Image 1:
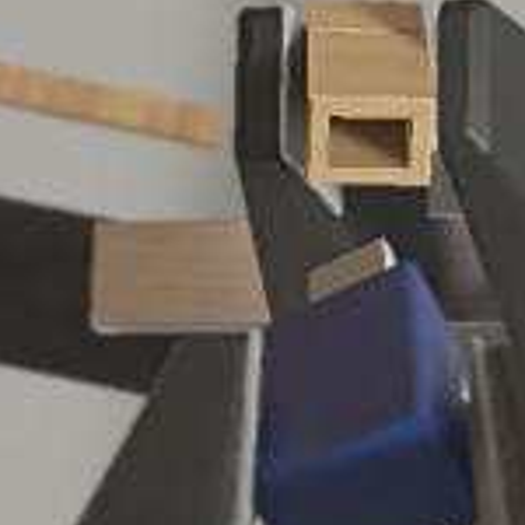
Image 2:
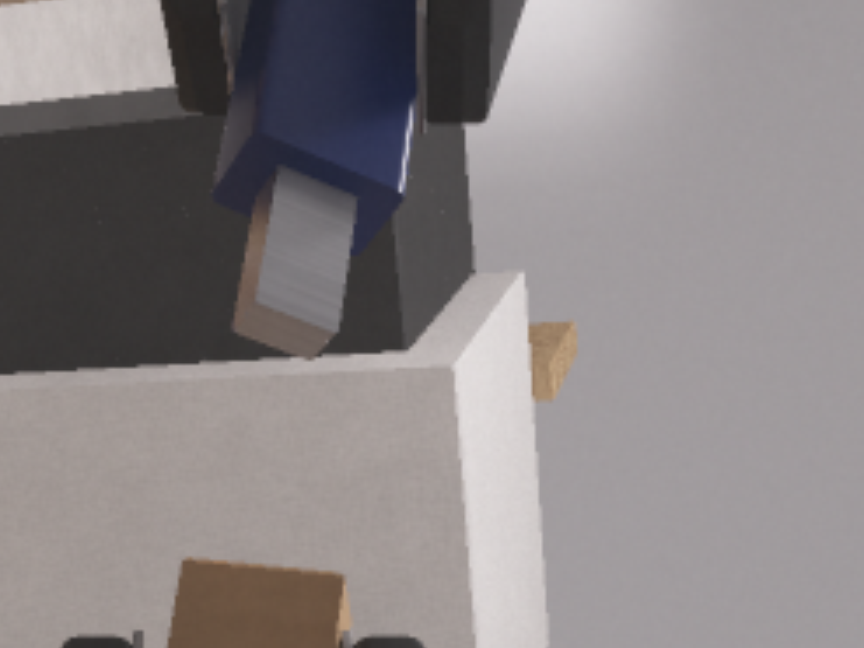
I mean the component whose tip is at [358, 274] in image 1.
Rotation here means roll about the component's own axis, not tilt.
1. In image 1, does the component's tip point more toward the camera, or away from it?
Away
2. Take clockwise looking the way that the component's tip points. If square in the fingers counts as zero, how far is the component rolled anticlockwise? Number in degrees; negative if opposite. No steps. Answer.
+29
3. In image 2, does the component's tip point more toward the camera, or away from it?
Toward
